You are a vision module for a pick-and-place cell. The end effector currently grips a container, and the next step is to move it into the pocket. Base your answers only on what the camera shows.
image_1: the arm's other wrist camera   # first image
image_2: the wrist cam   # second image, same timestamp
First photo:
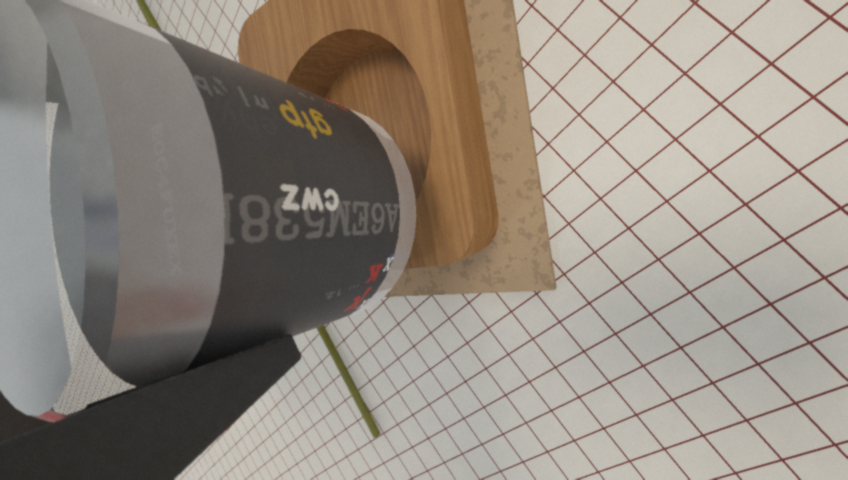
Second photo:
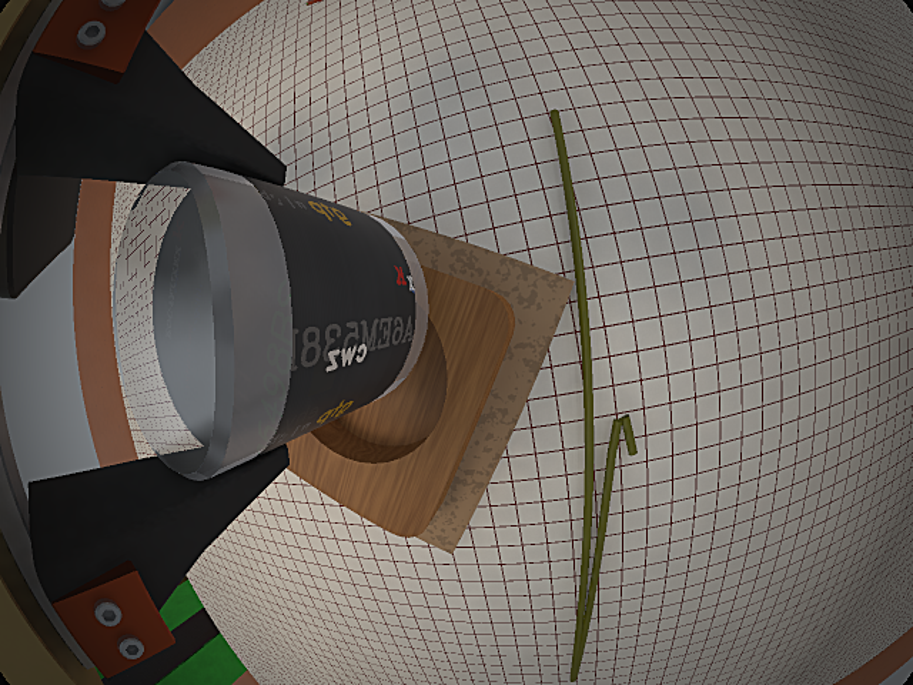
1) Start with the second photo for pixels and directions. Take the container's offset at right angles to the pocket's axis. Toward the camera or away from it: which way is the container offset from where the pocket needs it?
Toward
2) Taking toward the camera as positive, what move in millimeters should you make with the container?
-8.4 mm
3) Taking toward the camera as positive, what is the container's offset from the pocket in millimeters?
8.4 mm
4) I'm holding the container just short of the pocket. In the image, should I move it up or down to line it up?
down
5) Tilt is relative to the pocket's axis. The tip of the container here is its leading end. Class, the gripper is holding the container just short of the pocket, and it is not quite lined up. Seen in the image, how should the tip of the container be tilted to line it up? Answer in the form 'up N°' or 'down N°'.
down 2°
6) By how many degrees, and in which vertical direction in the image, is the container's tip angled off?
2° up
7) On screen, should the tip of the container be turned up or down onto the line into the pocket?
down
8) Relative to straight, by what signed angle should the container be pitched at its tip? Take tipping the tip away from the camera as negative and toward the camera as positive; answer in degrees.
-5°
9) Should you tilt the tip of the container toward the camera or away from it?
away
